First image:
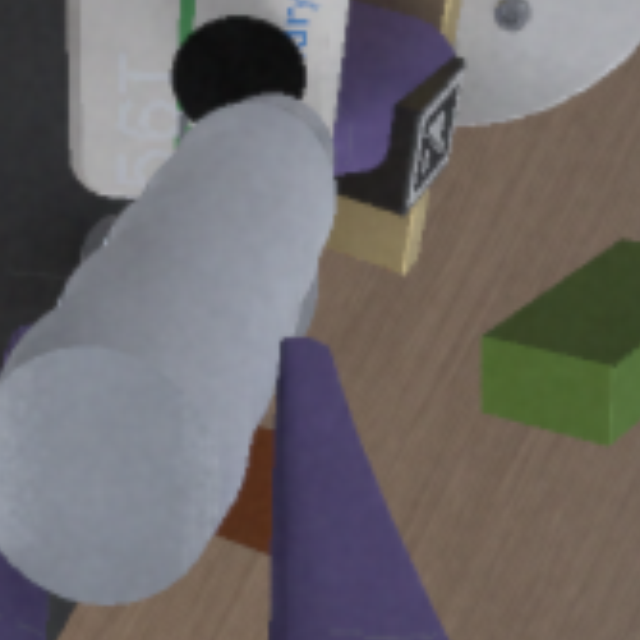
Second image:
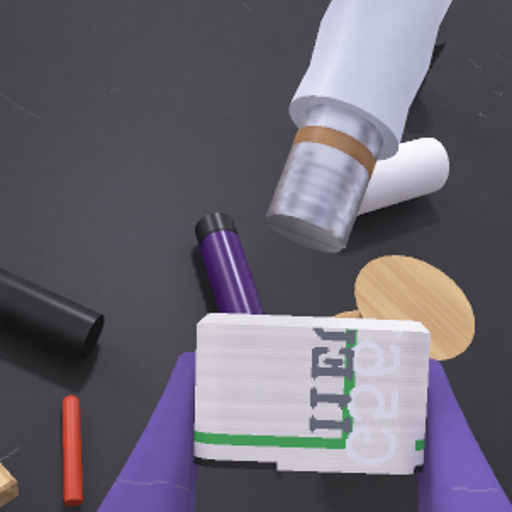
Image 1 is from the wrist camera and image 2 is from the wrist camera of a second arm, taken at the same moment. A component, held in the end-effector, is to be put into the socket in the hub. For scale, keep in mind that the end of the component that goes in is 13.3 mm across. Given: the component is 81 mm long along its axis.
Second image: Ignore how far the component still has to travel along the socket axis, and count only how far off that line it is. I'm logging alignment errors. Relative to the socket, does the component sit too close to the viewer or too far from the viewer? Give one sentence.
It sits too close to the viewer.
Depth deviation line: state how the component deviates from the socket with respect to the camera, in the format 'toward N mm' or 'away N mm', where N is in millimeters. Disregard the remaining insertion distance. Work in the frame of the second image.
toward 4.3 mm
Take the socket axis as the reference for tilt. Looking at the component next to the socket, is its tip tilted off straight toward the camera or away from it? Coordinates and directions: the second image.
Its tip is tilted off toward the camera.
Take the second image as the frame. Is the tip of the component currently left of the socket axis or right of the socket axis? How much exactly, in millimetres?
left, 1.3 mm
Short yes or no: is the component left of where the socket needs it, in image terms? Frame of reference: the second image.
Yes
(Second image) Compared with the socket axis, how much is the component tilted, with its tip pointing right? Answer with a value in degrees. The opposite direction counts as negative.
-18
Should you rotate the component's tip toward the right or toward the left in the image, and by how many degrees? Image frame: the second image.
Toward the right, 18°
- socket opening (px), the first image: (238, 78)
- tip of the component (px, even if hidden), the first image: (272, 156)
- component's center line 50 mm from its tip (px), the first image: (188, 309)
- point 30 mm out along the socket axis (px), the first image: (224, 236)
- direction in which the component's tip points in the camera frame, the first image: [0.22, -0.44, 0.87]
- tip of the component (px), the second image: (304, 234)
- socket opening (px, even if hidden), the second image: (309, 320)
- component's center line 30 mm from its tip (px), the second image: (370, 58)
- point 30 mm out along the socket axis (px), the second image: (317, 131)
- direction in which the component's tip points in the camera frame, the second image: [-0.35, 0.94, -0.04]
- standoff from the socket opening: 13.0 mm
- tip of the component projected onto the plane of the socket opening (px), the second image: (301, 318)
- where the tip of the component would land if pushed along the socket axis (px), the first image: (276, 92)
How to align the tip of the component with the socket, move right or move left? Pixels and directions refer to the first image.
left
